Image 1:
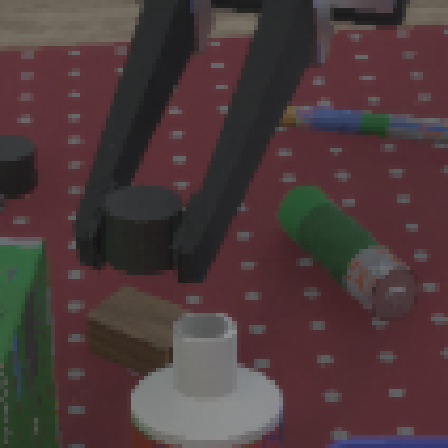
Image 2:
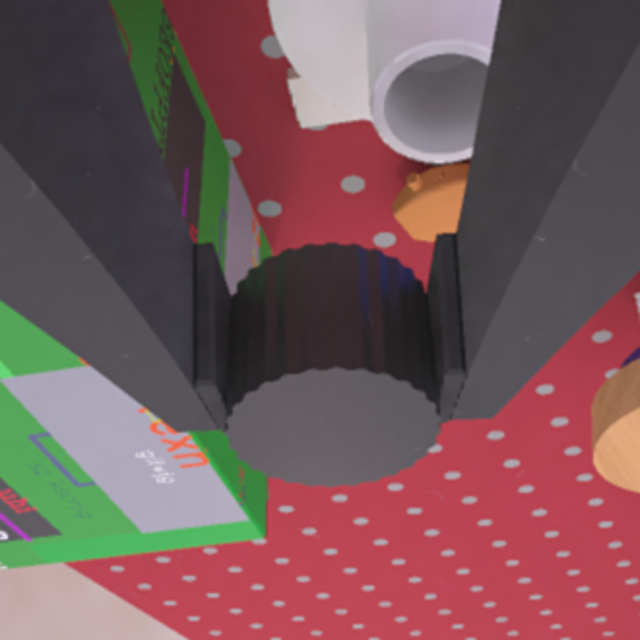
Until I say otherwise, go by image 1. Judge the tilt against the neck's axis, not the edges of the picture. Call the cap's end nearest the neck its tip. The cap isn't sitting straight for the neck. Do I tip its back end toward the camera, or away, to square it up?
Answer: Away

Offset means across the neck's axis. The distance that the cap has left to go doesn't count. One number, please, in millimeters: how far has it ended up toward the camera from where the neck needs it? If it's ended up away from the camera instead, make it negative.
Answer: +4.4 mm

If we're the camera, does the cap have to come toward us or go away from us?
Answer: away from us

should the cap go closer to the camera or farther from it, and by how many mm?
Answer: farther from the camera, 4.4 mm

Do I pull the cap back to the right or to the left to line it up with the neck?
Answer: right

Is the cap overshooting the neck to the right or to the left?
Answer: left

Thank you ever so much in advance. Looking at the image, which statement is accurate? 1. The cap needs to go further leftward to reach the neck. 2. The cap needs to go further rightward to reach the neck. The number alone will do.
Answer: 2
